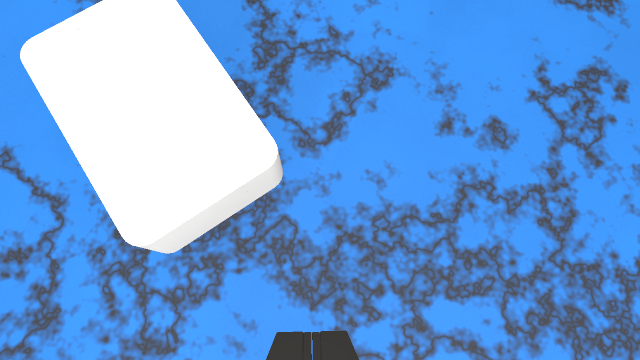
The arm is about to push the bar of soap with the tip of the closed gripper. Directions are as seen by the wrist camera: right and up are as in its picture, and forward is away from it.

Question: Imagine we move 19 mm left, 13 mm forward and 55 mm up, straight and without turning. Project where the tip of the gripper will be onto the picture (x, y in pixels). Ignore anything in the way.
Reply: (254, 173)

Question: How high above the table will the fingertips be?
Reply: 19 mm

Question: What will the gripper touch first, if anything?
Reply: The bar of soap

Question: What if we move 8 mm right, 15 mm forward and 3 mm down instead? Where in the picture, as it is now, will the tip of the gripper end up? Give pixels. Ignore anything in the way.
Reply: (338, 347)

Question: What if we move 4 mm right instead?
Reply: (325, 357)
